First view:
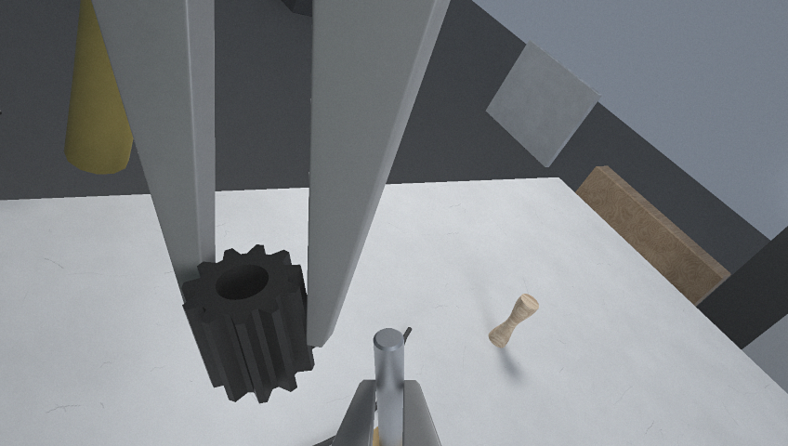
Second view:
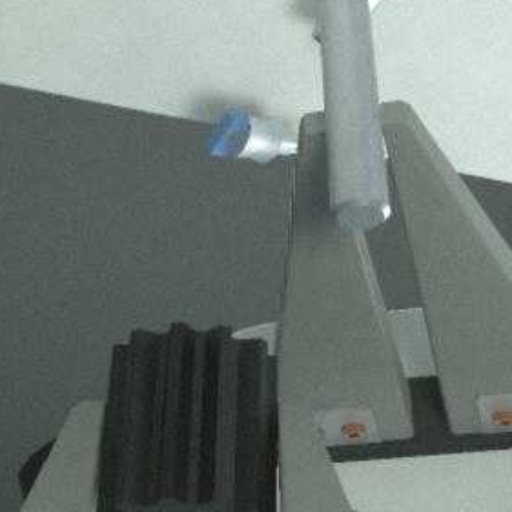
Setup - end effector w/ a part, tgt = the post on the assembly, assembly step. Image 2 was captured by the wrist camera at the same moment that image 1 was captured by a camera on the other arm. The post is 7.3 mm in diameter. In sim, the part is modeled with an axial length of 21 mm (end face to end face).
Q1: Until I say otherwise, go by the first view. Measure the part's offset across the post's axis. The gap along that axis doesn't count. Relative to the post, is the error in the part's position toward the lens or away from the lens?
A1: Toward the lens
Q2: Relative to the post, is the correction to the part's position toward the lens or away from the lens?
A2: Away from the lens
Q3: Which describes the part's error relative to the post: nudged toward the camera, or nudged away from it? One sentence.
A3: It's nudged toward the camera.
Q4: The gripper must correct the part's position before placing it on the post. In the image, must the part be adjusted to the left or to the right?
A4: To the right
